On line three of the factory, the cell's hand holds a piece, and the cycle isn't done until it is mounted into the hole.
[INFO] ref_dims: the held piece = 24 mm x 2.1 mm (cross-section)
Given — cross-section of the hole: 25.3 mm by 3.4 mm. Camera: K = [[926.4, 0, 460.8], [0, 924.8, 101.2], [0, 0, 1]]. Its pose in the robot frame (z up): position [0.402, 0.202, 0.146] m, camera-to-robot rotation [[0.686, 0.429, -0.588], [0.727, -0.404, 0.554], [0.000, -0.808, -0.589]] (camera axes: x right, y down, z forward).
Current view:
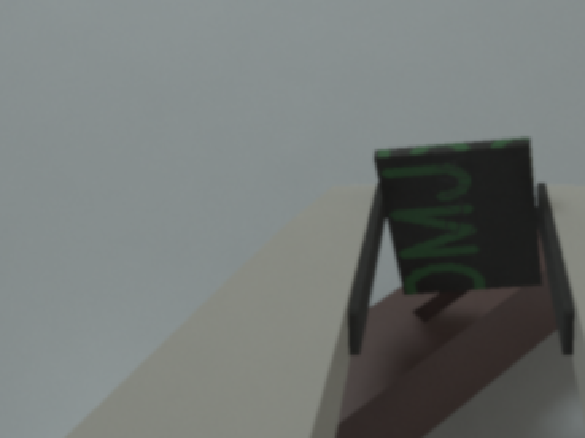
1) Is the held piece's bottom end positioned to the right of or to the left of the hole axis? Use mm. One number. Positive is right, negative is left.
0.4
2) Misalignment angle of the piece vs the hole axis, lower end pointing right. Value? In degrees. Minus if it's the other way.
6
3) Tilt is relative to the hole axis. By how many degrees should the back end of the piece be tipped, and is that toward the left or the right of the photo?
6°, toward the right.
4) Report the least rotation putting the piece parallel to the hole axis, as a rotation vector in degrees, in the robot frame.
[-6, 3, 0]
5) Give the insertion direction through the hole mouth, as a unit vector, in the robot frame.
[0.00, 0.00, -1.00]
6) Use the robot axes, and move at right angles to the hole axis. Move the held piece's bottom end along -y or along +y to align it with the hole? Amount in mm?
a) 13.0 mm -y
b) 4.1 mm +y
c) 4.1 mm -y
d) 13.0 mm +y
b
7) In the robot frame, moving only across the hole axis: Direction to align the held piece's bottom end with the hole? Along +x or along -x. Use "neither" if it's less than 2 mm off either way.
-x
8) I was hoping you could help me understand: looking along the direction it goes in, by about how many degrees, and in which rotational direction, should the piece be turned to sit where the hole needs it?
43° counterclockwise
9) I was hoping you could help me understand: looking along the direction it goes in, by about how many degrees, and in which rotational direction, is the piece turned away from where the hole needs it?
43° clockwise
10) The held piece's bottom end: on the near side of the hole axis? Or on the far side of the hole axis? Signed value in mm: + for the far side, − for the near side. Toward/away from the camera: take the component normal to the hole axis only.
-6.2
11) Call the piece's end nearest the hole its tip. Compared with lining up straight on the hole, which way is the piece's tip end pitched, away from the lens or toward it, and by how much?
Away from the lens, 2°
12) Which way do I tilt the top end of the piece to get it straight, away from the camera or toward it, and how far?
Away from the camera, 2 degrees
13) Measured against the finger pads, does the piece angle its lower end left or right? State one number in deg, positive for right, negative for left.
6
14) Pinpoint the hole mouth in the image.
x=470, y=280
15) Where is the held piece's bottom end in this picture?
x=472, y=286
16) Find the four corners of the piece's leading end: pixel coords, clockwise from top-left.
x=404, y=286, x=541, y=276, x=542, y=286, x=403, y=296
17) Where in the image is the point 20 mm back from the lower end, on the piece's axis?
x=460, y=203
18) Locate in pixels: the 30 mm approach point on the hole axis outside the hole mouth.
x=471, y=152
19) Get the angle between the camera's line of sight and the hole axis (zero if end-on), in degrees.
43°
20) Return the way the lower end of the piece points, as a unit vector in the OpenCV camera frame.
[0.11, 0.78, 0.61]
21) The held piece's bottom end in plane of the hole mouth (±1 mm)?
no
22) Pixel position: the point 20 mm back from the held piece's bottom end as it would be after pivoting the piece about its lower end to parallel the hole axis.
x=473, y=200
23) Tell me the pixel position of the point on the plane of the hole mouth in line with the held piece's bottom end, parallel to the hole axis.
x=472, y=306
